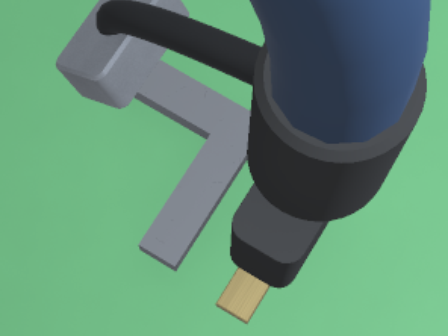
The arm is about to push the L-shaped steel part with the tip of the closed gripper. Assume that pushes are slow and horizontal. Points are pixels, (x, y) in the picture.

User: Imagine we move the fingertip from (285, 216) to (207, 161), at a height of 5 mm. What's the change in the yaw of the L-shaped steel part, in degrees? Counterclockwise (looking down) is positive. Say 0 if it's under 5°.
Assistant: 0
